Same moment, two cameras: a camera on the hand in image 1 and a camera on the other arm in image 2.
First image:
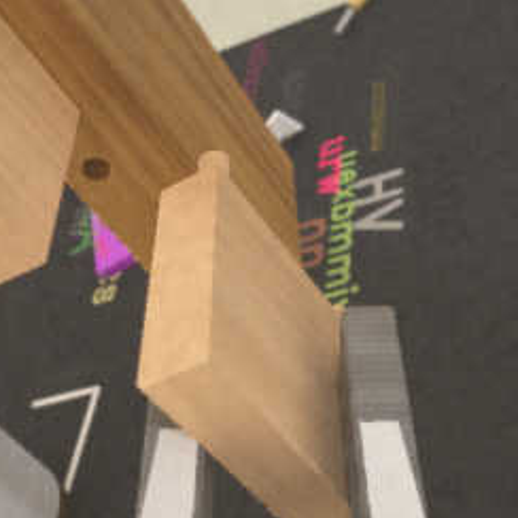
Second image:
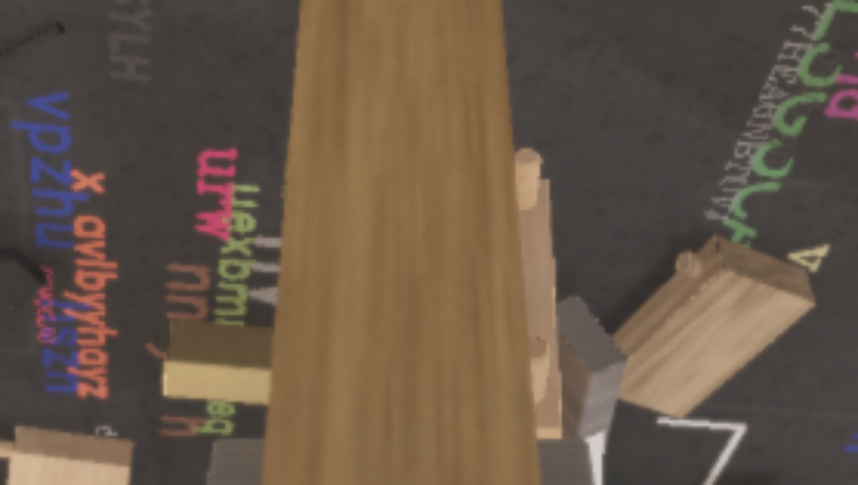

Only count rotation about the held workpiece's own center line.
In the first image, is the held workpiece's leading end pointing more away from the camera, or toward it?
away

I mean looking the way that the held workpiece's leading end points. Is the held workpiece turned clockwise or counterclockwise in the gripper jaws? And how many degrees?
counterclockwise, 30 degrees
